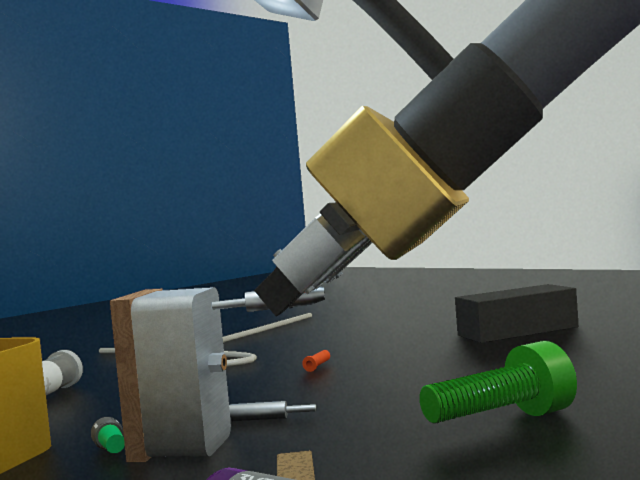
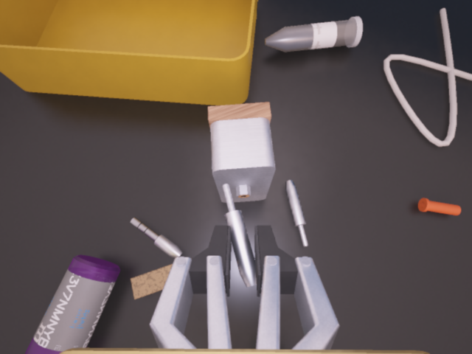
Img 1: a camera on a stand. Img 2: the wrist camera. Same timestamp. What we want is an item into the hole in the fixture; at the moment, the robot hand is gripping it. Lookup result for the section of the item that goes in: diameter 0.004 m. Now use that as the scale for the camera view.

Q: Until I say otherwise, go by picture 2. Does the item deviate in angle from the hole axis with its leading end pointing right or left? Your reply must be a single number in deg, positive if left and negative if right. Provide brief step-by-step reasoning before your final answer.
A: Leading end at [225, 184]
50 mm back along its center line: [248, 270]
If it were straight, that would be at [230, 273]
The difference has a component of 18.2 px right
At about 1.87 px/mm, that's 18.2 / 1.87 = 9.7 mm
Its back end leans asin(9.7 / 50) = 11° that way, so its leading end points left
Final answer: 11

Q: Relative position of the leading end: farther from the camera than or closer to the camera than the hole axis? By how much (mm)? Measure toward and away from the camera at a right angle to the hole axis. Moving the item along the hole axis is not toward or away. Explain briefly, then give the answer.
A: Picture 2: leading end at [225, 184], hole at [243, 196]
Picture 1: leading end at [211, 306], hole at [224, 362]
Let g be the gap along the axis, d the offset away from picture 2's camera, and s the offset to the right in picture 2
s ≈ -11.6 mm
In picture 2 it looks -7.8 mm out along the axis: 0.97 g + 0.26 d + 0.01 s = -7.8
In picture 1 it looks -28.2 mm across the axis (down is positive): 0.98 d - 0.22 s = -28.2
Solving: g = 0.5 mm, d = -31.4 mm
Final answer: 31.4 mm closer

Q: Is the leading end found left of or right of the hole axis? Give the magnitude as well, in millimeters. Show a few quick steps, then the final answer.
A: Leading end at [225, 184], hole at [243, 196]
Gap along the axis ≈ 0.4 mm
Pushed straight in, it lands at [225, 184]
Its miss has a component of 17.5 px left
Scale that way ≈ 1.51 px/mm
Offset = 17.5 / 1.51 = 11.6 mm
Final answer: 11.6 mm left

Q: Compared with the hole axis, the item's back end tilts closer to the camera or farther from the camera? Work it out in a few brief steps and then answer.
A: If it were straight, the item would be seen about 72° from end-on
It's seen about 70° from end-on
Its back end leans 72 - 70 = 2° closer to the camera, so its leading end points farther from the camera
Final answer: closer
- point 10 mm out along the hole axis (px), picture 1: [242, 361]
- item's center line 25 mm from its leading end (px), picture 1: [260, 300]
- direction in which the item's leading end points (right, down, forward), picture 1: [-0.99, 0.11, 0.01]
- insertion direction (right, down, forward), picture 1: [-0.98, 0.07, 0.20]
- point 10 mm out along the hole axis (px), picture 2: [244, 209]
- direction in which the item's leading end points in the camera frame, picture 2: [-0.26, -0.90, 0.35]
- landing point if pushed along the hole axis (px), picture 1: [210, 306]
